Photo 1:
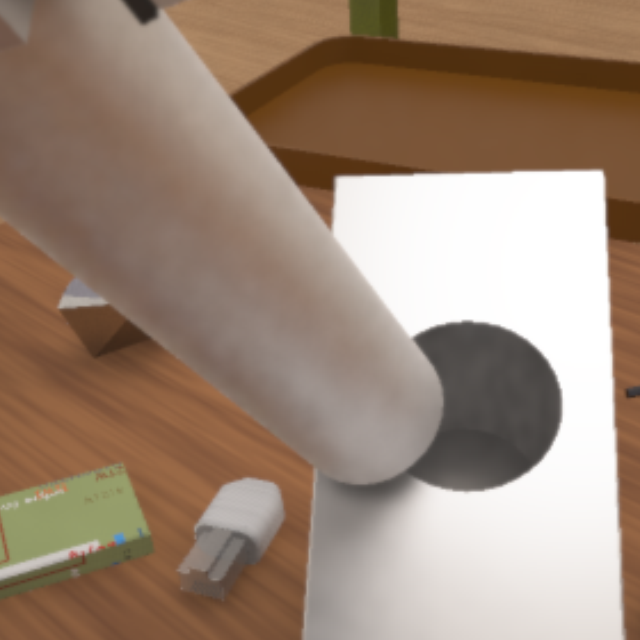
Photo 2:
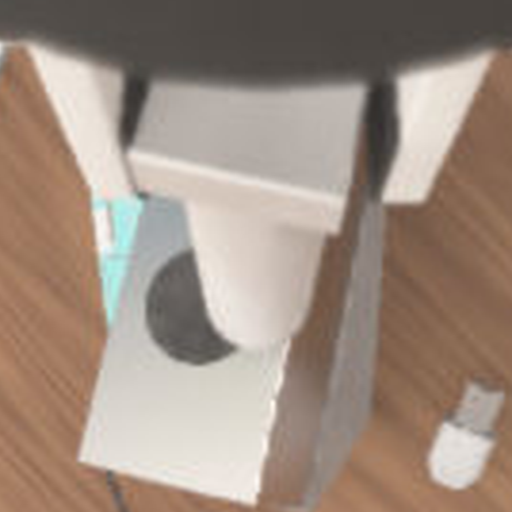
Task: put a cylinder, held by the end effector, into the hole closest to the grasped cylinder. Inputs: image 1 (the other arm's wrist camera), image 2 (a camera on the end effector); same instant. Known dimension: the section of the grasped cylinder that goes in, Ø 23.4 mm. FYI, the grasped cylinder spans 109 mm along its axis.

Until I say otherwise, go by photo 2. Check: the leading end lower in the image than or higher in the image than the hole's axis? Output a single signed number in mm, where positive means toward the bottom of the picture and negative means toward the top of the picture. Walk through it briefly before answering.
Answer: Leading end at (257, 298), hole at (200, 304)
Gap along the axis ≈ 3.7 mm
Pushed straight in, it lands at (262, 302)
Its miss has a component of 0.1 px toward the top of the picture
Scale that way ≈ 4.18 px/mm
Offset = 0.1 / 4.18 = 0.0 mm
Final answer: 0.0
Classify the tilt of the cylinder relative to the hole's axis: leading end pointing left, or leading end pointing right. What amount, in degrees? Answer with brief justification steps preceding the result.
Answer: Leading end at (257, 298)
50 mm back along its center line: (258, 231)
If it were straight, that would be at (181, 231)
The difference has a component of 73.6 px right
At about 5.34 px/mm, that's 73.6 / 5.34 = 13.8 mm
Its back end leans asin(13.8 / 50) = 16° that way, so its leading end points left
Final answer: 16° left
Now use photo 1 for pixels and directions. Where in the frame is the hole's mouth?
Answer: (466, 403)
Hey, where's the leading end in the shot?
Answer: (368, 410)
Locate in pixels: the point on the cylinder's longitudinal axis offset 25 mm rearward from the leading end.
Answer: (302, 342)
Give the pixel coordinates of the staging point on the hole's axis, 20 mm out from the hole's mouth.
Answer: (467, 341)
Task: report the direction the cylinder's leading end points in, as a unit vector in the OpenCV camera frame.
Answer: [0.40, 0.33, 0.85]
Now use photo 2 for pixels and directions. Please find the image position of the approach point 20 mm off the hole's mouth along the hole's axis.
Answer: (170, 283)
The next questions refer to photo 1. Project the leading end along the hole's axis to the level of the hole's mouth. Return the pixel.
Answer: (369, 420)
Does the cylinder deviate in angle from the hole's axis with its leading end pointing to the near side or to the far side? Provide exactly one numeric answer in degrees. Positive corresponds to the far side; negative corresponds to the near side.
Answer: 1
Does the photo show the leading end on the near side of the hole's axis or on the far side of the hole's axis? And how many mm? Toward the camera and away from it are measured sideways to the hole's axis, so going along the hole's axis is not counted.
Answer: 1.5 mm to the near side
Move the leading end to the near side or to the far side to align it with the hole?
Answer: Far side
